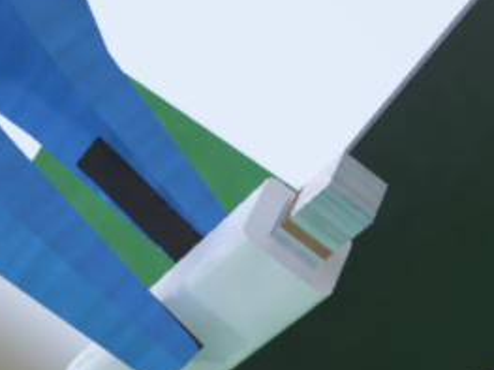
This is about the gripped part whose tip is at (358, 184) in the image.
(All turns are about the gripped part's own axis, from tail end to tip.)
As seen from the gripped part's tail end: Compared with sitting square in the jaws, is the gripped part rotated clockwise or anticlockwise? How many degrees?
clockwise, 12 degrees
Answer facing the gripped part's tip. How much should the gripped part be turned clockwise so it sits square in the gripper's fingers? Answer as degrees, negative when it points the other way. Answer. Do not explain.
12
